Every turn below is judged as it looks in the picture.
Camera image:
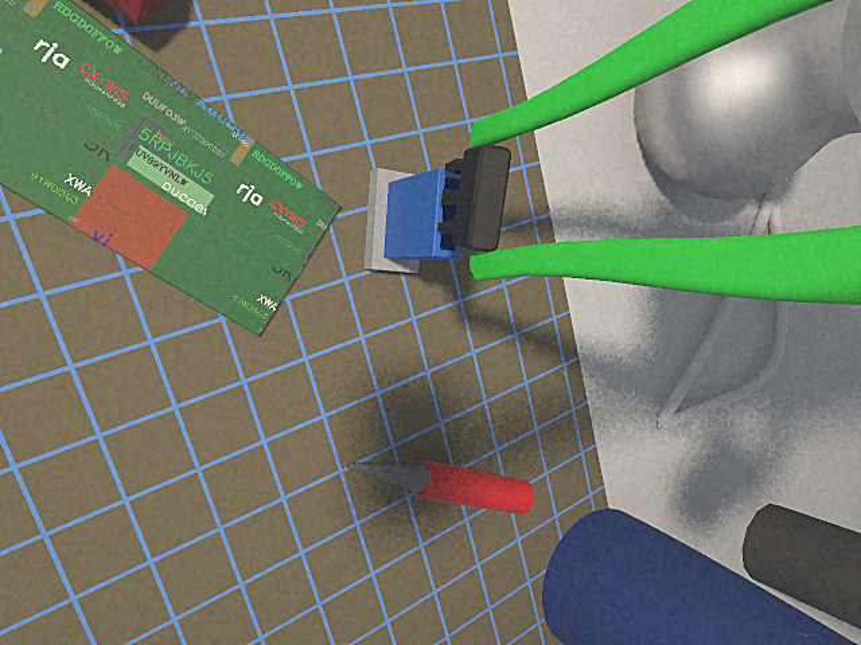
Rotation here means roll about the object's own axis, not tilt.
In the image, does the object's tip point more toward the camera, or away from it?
away
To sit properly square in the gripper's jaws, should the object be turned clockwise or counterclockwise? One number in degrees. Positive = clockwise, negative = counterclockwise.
-4
